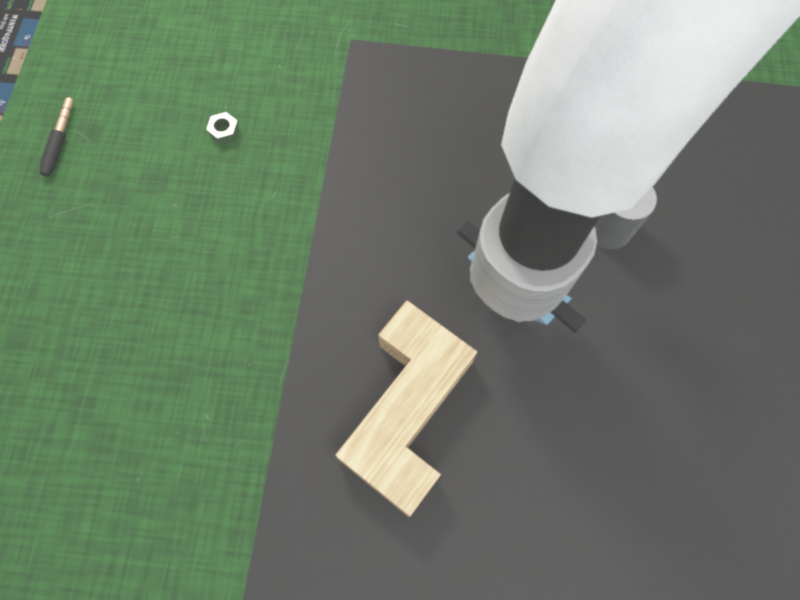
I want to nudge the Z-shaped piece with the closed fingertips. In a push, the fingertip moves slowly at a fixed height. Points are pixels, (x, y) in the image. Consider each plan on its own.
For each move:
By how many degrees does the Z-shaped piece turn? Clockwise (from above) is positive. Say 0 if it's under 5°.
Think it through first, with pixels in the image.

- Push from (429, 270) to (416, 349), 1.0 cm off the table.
Center of mass: (408, 406)
Looking along the push, its line passes 0.1 cm right of the center of mass.
That leaves almost no lever to turn it.
Answer: 0

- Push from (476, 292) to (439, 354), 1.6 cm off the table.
Center of mass: (408, 406)
The line of the push goes through the center of mass.
That leaves almost no lever to turn it.
Answer: 0

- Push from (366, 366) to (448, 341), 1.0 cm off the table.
Center of mass: (408, 406)
Looking along the push, its line passes 3.2 cm left of the center of mass.
Pushing on the left turns it clockwise.
Answer: 31

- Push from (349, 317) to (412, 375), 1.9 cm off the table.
Center of mass: (408, 406)
Looking along the push, its line passes 1.5 cm left of the center of mass.
Pushing on the left turns it clockwise.
Answer: 13

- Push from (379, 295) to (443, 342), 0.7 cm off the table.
Center of mass: (408, 406)
Looking along the push, its line passes 4.8 cm left of the center of mass.
Pushing on the left turns it clockwise.
Answer: 32

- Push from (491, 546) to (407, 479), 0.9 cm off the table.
Center of mass: (408, 406)
Looking along the push, its line passes 3.4 cm left of the center of mass.
Pushing on the left turns it clockwise.
Answer: 18
